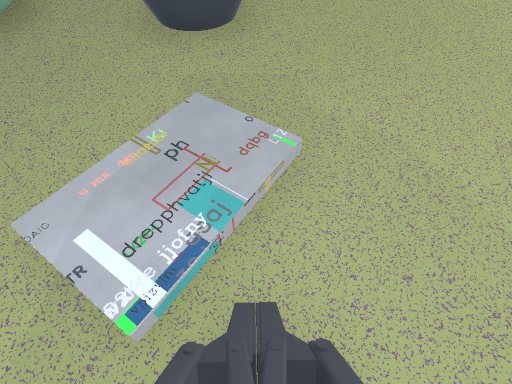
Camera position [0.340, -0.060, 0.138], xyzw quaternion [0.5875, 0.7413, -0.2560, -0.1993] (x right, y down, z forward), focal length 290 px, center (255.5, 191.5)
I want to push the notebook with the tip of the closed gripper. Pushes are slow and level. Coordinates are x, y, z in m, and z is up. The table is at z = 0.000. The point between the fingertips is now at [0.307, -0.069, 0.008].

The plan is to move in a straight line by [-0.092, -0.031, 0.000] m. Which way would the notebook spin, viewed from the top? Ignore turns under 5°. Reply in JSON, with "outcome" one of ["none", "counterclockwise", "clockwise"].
{"outcome": "counterclockwise"}

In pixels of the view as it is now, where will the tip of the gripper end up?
[242, 155]

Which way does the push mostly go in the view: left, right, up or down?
up

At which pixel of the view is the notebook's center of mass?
[175, 183]

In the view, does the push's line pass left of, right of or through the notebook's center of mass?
Right of it

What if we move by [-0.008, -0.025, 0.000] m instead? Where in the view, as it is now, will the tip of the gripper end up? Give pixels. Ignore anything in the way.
[207, 283]

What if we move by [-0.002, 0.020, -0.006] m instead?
[300, 326]
